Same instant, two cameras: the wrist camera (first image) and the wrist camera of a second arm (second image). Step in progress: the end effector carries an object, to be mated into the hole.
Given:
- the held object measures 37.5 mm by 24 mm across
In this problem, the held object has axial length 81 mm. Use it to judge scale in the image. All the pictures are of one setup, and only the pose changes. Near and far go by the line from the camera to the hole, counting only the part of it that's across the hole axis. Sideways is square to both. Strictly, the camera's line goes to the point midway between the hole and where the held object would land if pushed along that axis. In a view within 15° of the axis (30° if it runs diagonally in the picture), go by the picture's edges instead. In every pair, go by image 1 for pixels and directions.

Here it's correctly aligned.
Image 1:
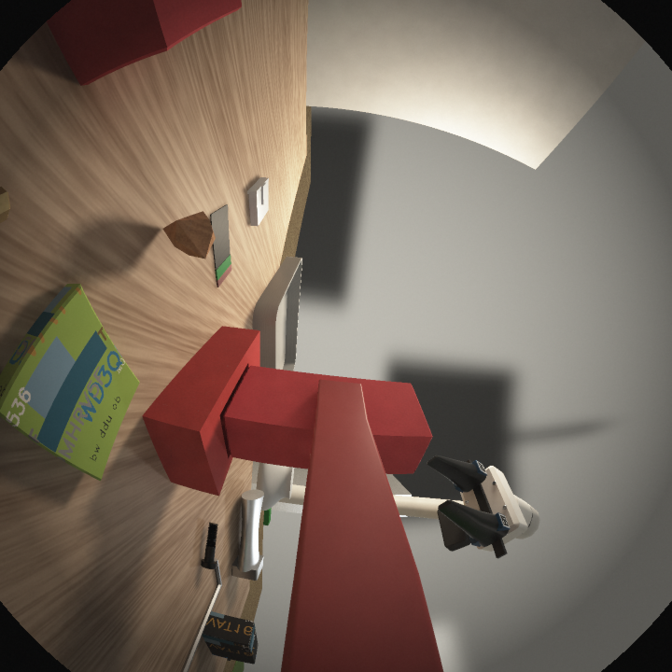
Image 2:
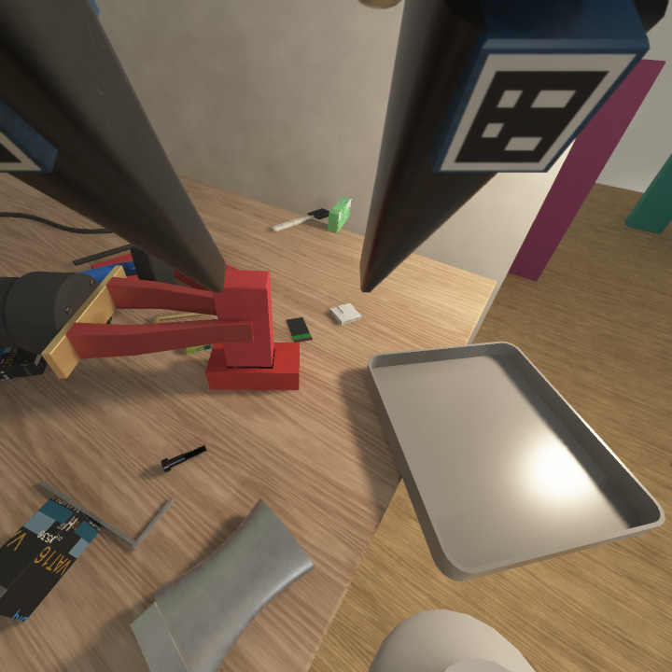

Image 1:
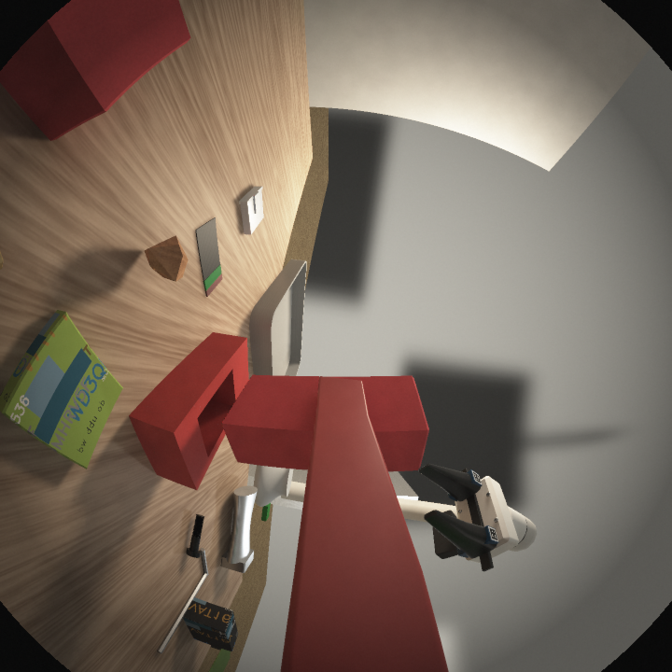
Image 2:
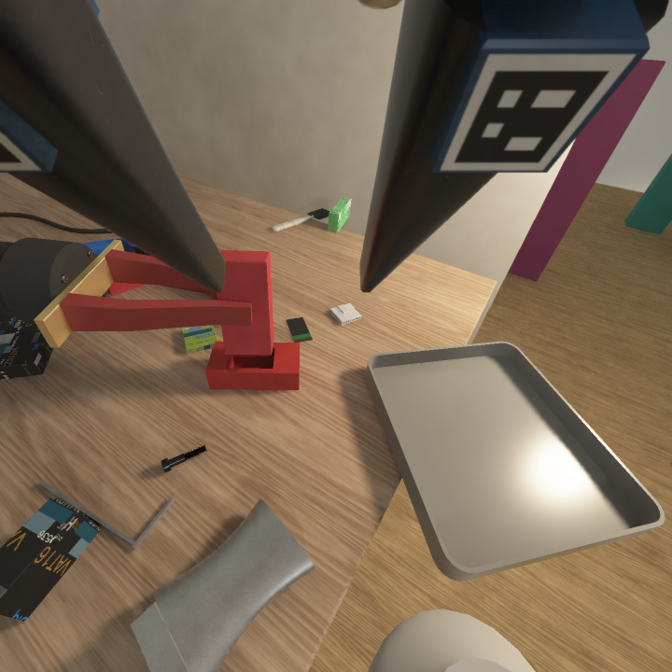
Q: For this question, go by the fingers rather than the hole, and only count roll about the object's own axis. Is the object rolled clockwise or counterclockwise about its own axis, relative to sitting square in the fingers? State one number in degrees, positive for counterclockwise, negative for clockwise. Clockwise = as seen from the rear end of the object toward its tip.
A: 0
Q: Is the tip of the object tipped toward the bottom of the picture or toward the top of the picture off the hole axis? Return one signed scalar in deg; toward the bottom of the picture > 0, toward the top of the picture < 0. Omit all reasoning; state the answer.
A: 7
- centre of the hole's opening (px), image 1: (219, 411)
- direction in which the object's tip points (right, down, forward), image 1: [-1.00, 0.01, 0.09]
